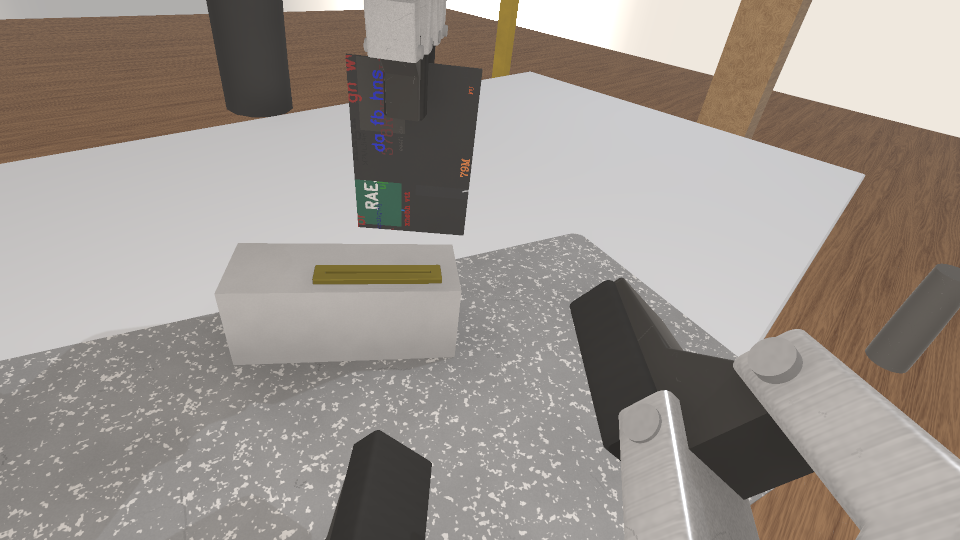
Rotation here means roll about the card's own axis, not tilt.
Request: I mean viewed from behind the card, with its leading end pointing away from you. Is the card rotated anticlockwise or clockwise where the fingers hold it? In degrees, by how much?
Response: Anticlockwise, 8.6 deg

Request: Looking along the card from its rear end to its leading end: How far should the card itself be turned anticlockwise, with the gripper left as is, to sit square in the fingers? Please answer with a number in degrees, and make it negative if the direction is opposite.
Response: -8.6

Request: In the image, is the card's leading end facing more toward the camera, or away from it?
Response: Away
